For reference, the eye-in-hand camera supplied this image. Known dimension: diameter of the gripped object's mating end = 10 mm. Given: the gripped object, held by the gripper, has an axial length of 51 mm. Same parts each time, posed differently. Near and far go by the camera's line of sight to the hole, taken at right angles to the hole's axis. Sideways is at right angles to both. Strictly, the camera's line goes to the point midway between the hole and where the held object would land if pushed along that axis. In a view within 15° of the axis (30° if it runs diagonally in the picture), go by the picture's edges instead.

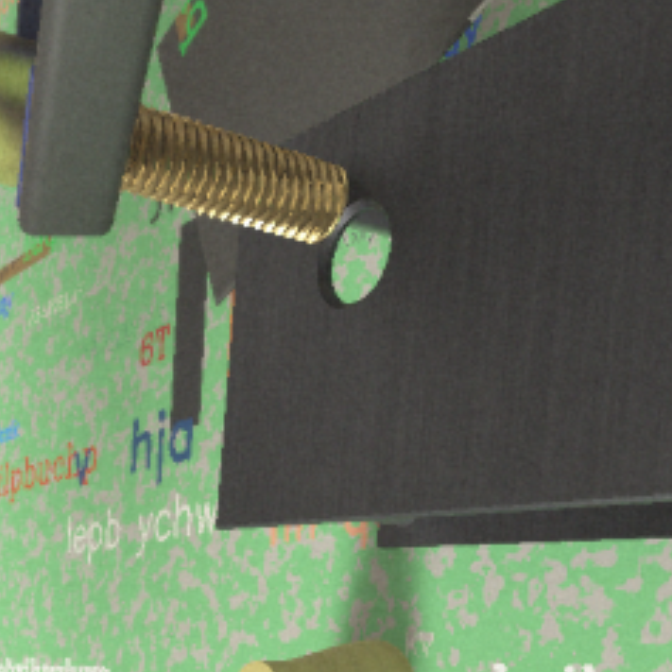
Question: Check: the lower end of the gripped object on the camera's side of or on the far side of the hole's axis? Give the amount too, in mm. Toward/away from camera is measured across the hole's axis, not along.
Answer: Far side, 7.7 mm
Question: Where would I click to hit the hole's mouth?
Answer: [352, 254]
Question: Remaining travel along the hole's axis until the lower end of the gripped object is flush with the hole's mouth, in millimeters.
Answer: 0.6 mm

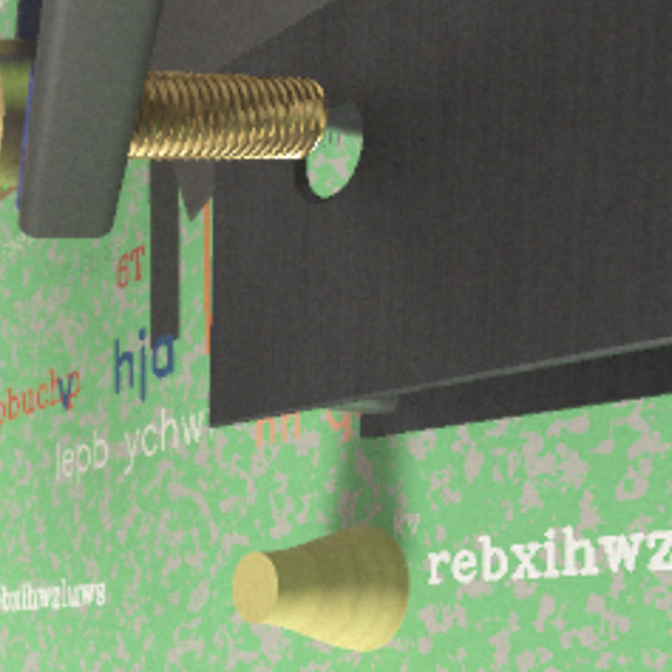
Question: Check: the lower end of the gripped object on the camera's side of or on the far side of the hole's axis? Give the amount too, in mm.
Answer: Far side, 3.2 mm
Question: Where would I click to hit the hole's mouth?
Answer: [326, 150]
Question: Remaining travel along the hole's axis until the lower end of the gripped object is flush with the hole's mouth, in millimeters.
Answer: 2.7 mm

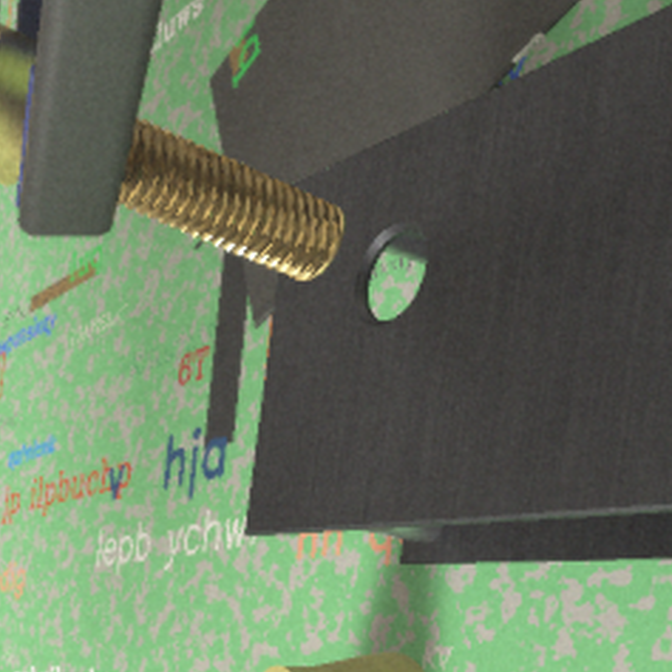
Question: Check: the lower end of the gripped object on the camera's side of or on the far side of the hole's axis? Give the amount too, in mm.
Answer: Far side, 1.7 mm
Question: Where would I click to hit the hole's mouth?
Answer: [389, 274]
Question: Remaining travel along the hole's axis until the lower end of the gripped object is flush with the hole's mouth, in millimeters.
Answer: 10.3 mm

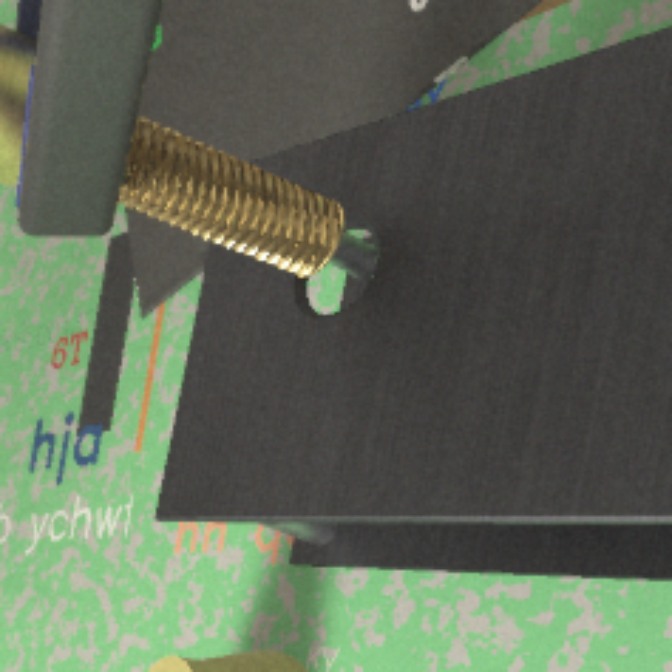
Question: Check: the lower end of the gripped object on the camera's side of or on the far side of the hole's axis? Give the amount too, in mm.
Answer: Far side, 1.6 mm
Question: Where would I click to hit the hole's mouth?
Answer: [334, 268]
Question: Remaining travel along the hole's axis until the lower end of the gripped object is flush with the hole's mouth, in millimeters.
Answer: 3.2 mm

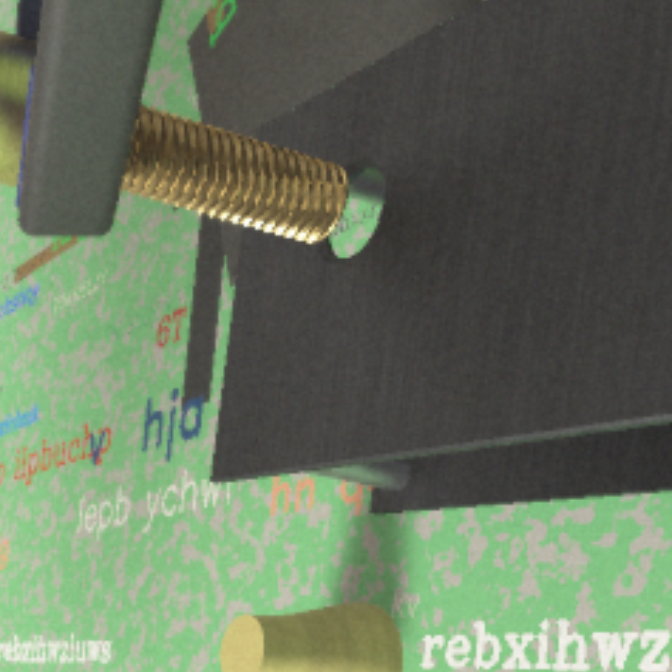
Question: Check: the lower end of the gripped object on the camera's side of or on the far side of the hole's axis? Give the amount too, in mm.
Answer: 0.0 mm
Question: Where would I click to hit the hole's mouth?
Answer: [349, 211]
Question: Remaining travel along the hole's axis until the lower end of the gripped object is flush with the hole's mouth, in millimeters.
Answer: 3.8 mm

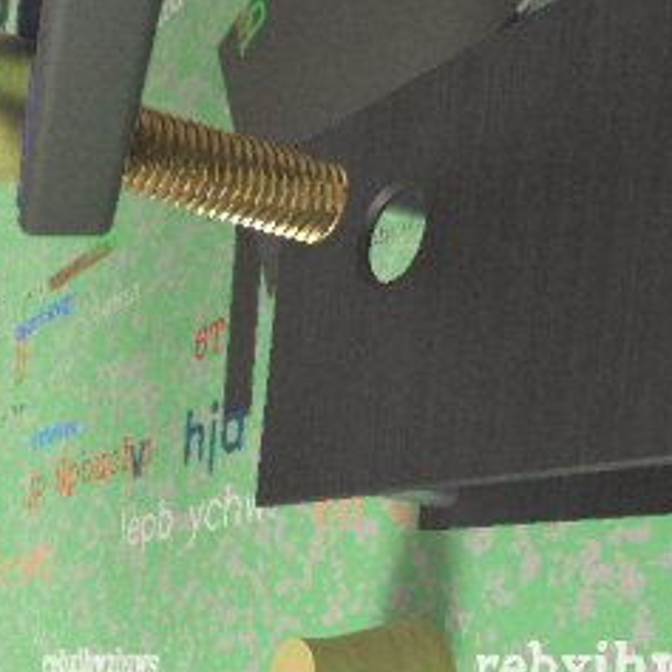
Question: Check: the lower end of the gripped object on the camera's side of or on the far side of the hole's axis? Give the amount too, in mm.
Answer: Far side, 4.3 mm
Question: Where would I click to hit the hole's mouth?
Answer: [388, 234]
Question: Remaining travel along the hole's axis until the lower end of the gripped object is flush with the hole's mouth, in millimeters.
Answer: 7.6 mm

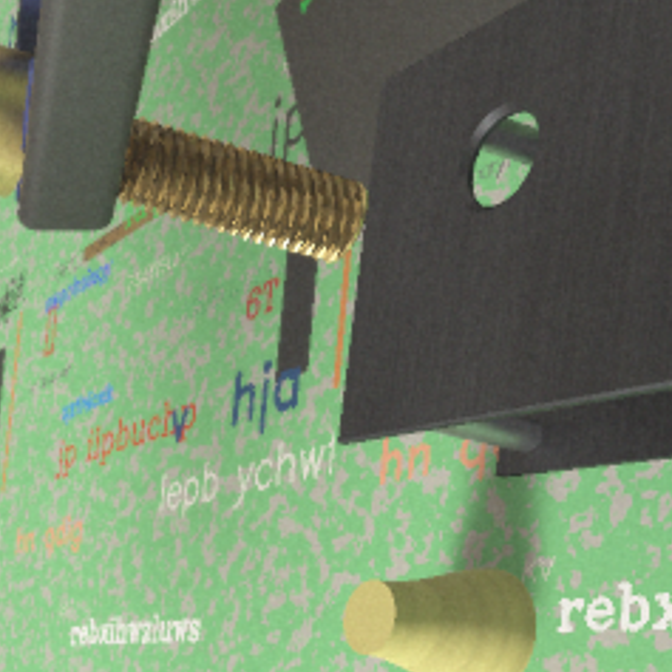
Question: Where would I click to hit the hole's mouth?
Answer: [496, 157]
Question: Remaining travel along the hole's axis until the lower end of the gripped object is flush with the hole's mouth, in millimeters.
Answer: 18.0 mm

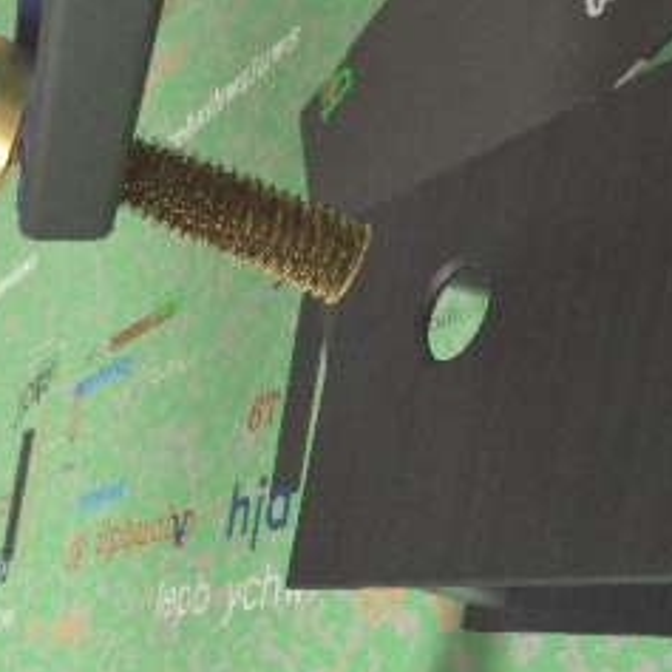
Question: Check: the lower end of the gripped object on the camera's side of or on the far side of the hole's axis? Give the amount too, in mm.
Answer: Far side, 3.8 mm
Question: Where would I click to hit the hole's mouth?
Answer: [449, 310]
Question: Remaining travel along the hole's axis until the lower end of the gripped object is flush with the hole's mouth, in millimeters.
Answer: 12.2 mm
